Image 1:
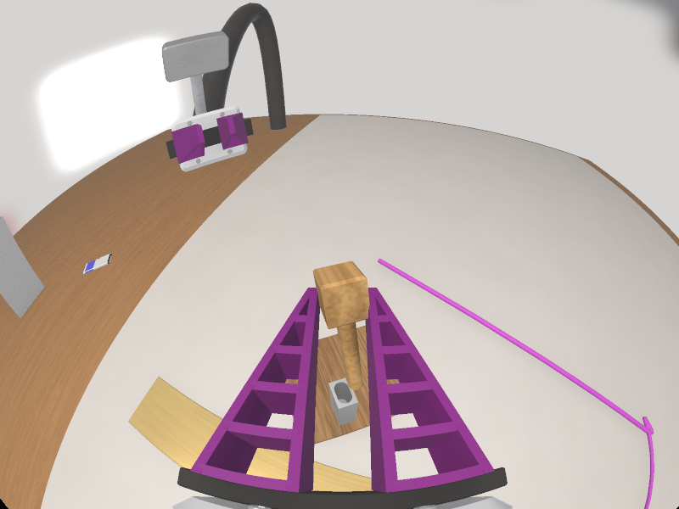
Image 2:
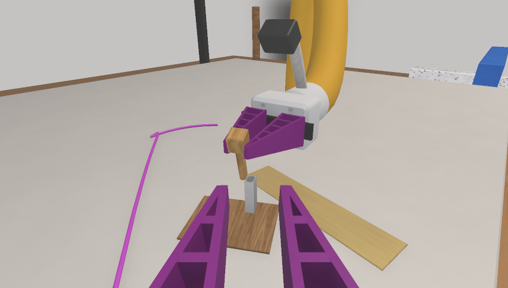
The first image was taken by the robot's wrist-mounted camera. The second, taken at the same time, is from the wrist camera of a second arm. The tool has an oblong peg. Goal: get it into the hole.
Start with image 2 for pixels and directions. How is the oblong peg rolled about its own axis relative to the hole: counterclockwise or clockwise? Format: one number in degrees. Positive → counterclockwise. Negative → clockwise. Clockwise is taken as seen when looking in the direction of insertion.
-4
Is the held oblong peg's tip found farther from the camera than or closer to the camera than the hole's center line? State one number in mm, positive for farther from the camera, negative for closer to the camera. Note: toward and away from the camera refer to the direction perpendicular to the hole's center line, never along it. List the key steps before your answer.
Image 2: leading end at [243, 175], hole at [250, 178]
Image 1: leading end at [354, 381], hole at [343, 392]
Let g be the gap along the axis, d the offset away from image 2's camera, and s the offset to the right in image 2
s ≈ -7.1 mm
In image 2 it looks 3.3 mm out along the axis: 0.85 g + 0.53 d + 0.01 s = 3.3
In image 1 it looks 5.8 mm out along the axis: 0.34 g - 0.77 d - 0.54 s = 5.8
Solving: g = 4.4 mm, d = -0.6 mm
Answer: -0.6
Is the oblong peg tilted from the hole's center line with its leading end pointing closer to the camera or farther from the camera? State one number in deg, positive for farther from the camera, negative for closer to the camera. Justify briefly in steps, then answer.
If it were straight, the oblong peg would be seen about 59° from end-on
It's seen about 40° from end-on
Its top leans 59 - 40 = 19° closer to the camera, so its leading end points farther from the camera
Answer: 19
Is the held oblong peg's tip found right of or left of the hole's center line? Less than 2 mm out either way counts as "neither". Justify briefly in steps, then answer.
Leading end at [243, 175], hole at [250, 178]
Gap along the axis ≈ 4.4 mm
Pushed straight in, it lands at [243, 179]
Its miss has a component of 6.7 px left
Scale that way ≈ 0.95 px/mm
Offset = 6.7 / 0.95 = 7.1 mm
Answer: Left
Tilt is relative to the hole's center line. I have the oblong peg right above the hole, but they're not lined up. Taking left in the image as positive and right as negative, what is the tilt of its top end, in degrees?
4°
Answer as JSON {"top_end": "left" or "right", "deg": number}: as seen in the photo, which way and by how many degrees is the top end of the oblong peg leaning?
{"top_end": "left", "deg": 4}
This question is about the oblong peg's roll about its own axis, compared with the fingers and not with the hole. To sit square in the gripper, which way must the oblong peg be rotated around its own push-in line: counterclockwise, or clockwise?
It must be rotated clockwise, by 15 degrees.
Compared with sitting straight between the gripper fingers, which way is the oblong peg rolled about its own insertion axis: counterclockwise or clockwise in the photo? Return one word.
counterclockwise
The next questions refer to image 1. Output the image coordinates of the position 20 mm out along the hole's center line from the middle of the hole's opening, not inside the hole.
[343, 377]
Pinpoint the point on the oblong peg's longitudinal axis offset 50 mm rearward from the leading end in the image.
[341, 294]
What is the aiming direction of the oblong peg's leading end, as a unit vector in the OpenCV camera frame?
[0.12, 0.93, 0.35]
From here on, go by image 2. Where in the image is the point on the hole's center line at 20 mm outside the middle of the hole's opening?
[250, 162]
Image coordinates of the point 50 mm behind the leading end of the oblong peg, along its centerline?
[238, 141]
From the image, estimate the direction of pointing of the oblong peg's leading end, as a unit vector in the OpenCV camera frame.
[0.08, 0.72, 0.69]
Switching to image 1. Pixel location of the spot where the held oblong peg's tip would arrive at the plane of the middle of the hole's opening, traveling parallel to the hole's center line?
[354, 384]
